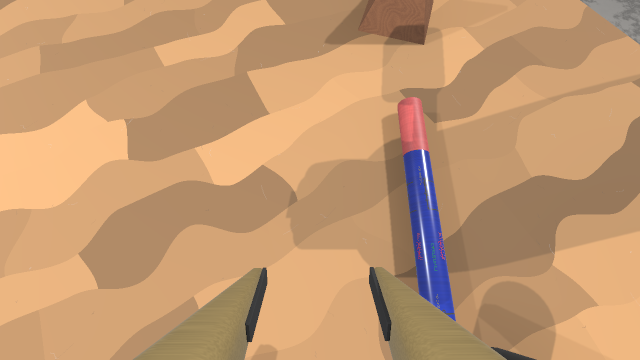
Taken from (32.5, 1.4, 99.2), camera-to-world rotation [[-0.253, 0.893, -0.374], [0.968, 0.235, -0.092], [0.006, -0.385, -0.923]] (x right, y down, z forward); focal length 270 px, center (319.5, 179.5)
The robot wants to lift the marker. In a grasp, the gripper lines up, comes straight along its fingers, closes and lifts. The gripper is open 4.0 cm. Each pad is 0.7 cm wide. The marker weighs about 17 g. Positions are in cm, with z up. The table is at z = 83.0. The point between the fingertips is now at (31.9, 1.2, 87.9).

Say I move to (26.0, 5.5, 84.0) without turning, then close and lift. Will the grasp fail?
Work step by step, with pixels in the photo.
Open fingertips: (379, 196) and (446, 196)
Their height above the table: 1.0 cm
Way in: clear.
The fingers overlap it by 1.1 cm from their tips.
Width at the pads: 1.5 cm
Once gripped, the pads press on it head-on.
Weight: about 17 g
Center of mass: (422, 199)
The pads can hold that.
Answer: No.

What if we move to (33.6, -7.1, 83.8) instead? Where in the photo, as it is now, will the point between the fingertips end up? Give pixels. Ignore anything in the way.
(161, 270)
